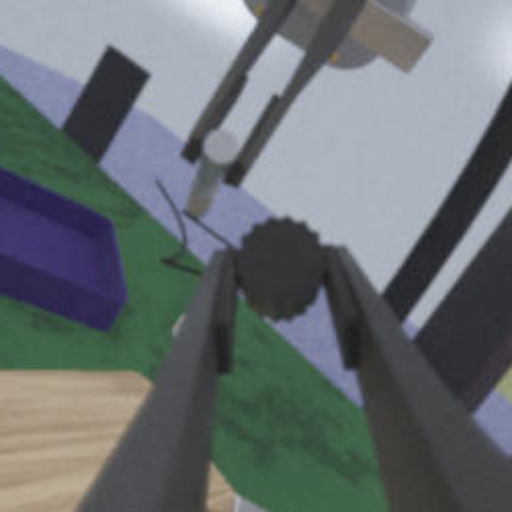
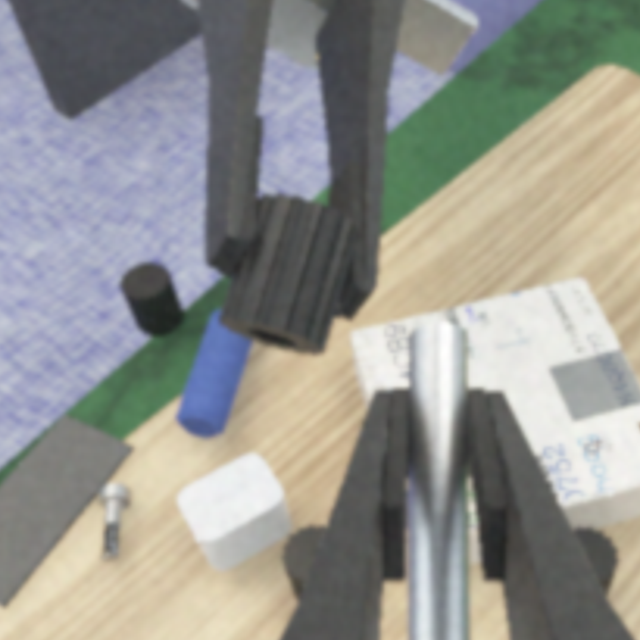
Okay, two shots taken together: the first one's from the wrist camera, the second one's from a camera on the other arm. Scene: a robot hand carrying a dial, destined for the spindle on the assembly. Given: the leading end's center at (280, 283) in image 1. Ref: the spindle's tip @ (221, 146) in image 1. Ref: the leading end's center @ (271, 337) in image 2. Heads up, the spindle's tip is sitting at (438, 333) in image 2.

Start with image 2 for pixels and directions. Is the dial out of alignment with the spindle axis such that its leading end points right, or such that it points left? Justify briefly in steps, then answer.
Leading end at (271, 337)
20 mm back along its center line: (306, 223)
If it were straight, that would be at (278, 223)
The difference has a component of 29.3 px right
At about 6.13 px/mm, that's 29.3 / 6.13 = 4.8 mm
Its rear end leans asin(4.8 / 20) = 14° that way, so its leading end points left
So: Left

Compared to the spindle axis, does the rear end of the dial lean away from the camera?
No

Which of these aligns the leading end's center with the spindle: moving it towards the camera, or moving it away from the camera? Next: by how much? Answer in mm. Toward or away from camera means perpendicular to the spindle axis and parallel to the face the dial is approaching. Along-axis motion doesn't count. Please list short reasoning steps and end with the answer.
Image 2: leading end at (271, 337), spindle at (438, 333)
Image 1: leading end at (280, 283), spindle at (221, 146)
Let g be the gap along the axis, d the offset away from image 2's camera, and s the offset to the right in image 2
s ≈ -24.4 mm
In image 2 it looks -0.7 mm out along the axis: 0.94 g - 0.33 d - 0.03 s = -0.7
In image 1 it looks -22.6 mm out along the axis: 0.25 g - 0.97 d + 0.06 s = -22.6
Solving: g = 6.7 mm, d = 23.5 mm
So: 23.5 mm towards
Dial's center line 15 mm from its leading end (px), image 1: (281, 267)
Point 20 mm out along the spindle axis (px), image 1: (231, 123)
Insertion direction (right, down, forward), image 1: [-0.20, 0.07, 0.98]
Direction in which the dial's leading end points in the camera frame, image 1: [-0.02, 0.27, 0.96]
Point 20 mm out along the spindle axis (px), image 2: (438, 200)
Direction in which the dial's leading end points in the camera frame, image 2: [-0.25, 0.95, -0.20]
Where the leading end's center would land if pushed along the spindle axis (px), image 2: (269, 377)
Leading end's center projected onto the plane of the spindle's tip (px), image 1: (274, 283)

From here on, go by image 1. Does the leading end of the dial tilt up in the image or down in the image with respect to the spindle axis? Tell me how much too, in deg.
12° down
